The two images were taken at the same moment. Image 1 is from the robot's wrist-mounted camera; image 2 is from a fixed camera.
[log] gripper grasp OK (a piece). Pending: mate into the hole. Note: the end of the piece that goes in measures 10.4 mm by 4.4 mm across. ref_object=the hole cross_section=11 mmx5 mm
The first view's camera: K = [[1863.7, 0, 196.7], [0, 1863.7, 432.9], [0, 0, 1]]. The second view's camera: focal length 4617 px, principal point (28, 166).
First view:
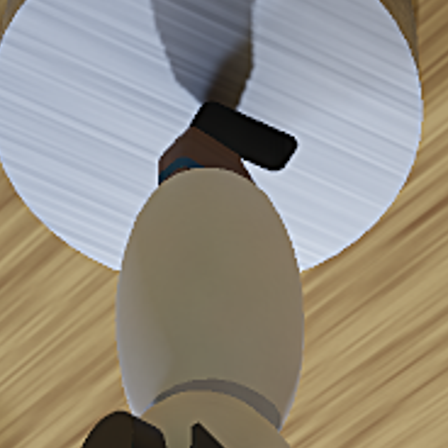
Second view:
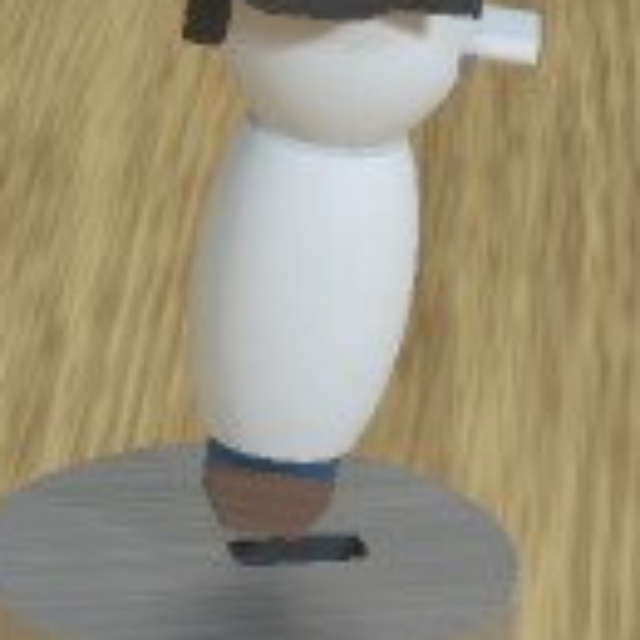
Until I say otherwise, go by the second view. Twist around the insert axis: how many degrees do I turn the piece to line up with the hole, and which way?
14.5°, counterclockwise
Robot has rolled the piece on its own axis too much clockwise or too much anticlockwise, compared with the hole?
clockwise
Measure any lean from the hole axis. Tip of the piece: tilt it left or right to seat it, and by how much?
Right by 6.7°
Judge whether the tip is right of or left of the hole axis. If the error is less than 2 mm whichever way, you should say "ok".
Left
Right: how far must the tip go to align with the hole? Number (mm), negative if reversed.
2.9
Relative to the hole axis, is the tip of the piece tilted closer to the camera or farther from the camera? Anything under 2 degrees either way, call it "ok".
Farther
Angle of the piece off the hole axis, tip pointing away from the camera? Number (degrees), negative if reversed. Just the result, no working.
4.1
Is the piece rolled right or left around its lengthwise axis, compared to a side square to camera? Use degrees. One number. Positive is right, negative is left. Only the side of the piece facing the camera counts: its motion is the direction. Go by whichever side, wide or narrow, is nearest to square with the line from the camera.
1.8
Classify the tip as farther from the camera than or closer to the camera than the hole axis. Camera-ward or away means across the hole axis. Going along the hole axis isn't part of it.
Closer
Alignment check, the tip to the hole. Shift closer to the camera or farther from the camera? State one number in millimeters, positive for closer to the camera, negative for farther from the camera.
-1.9
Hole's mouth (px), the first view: (243, 137)
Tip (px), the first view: (208, 149)
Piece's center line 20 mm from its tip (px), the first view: (209, 296)
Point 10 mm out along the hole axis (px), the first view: (241, 196)
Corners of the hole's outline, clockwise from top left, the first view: (206, 97), (302, 140), (279, 175), (183, 133)
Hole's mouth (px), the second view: (297, 549)
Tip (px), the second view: (261, 525)
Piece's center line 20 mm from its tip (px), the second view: (297, 302)
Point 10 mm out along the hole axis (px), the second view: (301, 435)
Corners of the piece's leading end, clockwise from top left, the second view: (220, 510), (303, 523), (302, 540), (218, 527)
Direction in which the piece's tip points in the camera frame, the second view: [-0.12, 0.90, 0.42]
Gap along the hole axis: 2.9 mm
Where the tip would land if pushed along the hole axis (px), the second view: (260, 558)
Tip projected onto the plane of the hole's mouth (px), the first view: (209, 132)
